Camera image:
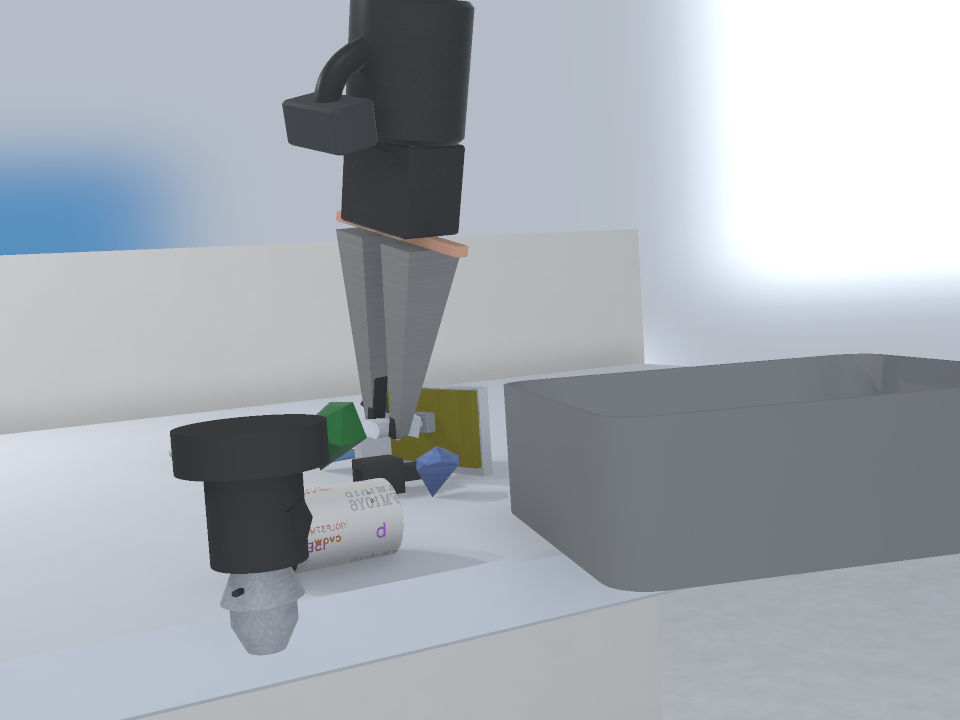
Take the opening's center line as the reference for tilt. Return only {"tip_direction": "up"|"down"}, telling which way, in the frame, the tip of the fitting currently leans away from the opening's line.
{"tip_direction": "down"}
